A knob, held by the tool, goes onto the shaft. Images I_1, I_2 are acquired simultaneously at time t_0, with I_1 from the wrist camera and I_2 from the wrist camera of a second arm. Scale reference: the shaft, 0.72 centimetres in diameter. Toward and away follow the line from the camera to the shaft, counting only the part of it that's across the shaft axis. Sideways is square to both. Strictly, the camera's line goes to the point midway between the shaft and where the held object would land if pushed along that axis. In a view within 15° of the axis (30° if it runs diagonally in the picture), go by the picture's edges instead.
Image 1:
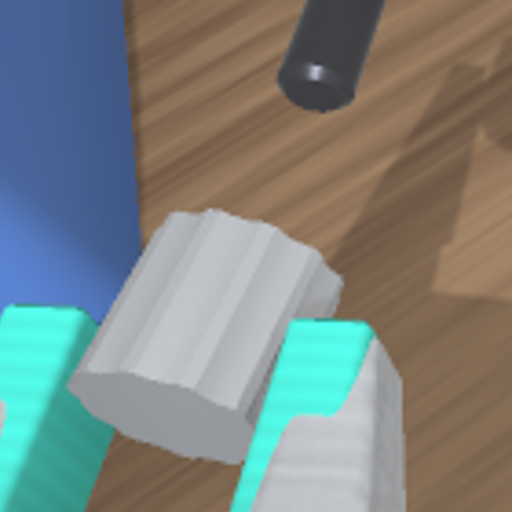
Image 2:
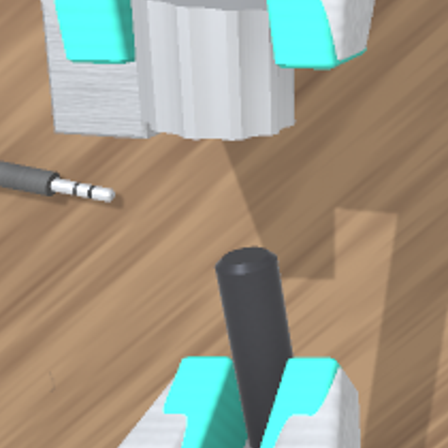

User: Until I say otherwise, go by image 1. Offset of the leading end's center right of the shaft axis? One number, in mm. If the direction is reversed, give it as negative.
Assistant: 0.0
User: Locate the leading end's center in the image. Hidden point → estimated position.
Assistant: [251, 262]
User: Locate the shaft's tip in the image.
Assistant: [312, 95]
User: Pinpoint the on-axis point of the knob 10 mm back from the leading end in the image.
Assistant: [198, 366]
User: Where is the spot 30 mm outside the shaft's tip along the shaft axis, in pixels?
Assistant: [206, 388]
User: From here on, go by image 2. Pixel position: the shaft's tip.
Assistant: [245, 255]
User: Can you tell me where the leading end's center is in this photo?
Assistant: [221, 118]
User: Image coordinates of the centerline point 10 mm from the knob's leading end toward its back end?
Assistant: [217, 36]
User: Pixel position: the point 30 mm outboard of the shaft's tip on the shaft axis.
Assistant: [203, 20]
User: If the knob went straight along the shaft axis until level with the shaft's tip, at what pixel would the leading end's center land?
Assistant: [245, 255]
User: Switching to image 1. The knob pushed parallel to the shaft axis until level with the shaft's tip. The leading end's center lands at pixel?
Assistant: [312, 95]
